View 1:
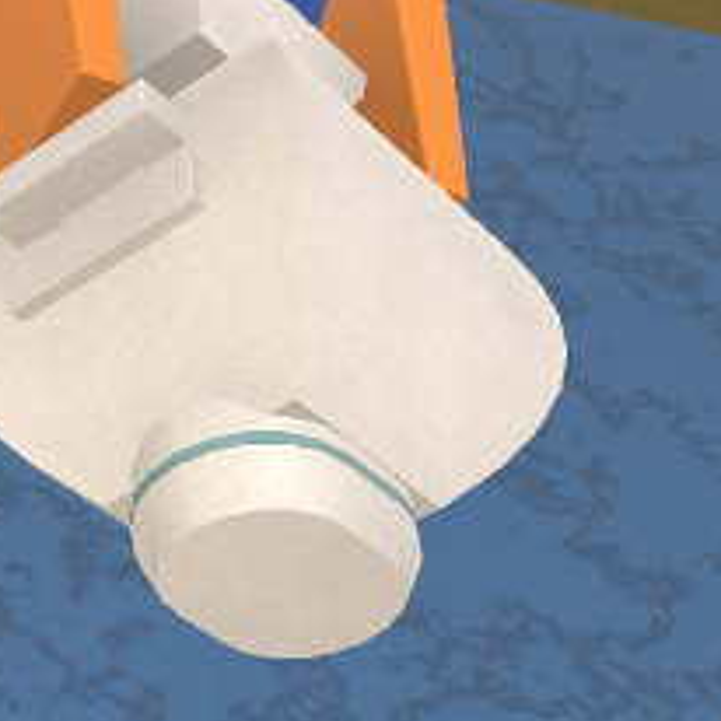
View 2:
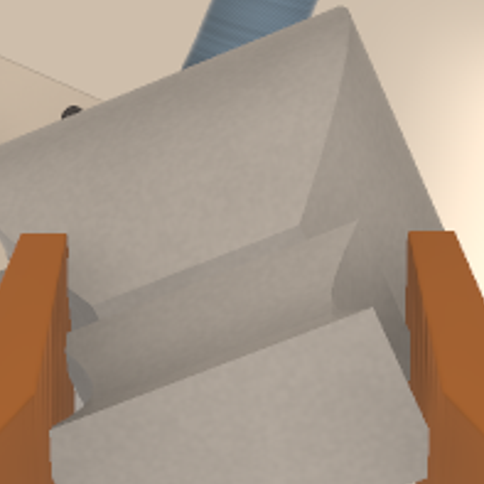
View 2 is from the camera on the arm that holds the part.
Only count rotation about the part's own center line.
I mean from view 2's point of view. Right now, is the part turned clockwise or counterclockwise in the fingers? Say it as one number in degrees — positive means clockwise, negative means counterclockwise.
-23
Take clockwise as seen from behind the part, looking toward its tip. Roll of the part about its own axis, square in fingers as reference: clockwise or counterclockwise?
Counterclockwise
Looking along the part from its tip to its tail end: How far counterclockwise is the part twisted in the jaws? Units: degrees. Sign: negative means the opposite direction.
-23
